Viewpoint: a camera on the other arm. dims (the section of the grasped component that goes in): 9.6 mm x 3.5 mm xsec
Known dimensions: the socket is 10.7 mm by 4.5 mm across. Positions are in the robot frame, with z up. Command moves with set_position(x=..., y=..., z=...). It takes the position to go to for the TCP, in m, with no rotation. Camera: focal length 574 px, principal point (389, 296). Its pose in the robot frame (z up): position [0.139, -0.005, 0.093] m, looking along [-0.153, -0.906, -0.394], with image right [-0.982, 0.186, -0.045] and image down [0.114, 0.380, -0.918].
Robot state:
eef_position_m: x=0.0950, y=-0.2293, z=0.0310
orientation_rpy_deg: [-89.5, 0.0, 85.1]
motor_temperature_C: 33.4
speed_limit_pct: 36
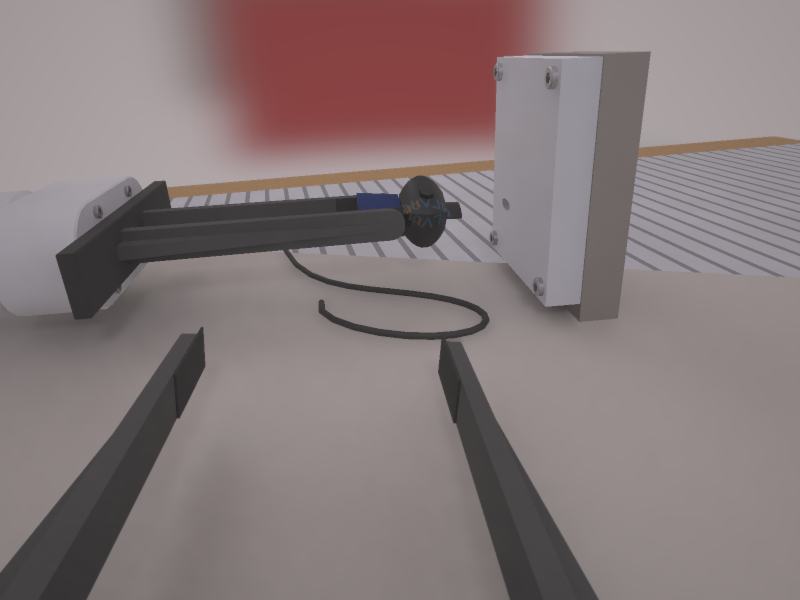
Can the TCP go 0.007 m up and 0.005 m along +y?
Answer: set_position(x=0.0950, y=-0.2243, z=0.0380)
